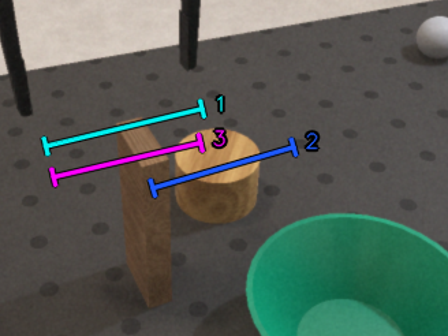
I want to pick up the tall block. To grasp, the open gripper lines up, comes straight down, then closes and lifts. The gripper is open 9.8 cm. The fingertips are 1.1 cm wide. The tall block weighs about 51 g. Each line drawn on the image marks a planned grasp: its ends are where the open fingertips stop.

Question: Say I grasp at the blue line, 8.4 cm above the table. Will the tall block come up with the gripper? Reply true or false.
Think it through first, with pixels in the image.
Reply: Open fingertips: [152, 188] and [293, 147]
Way in: a finger hits the tall block at [153, 144].
Answer: false
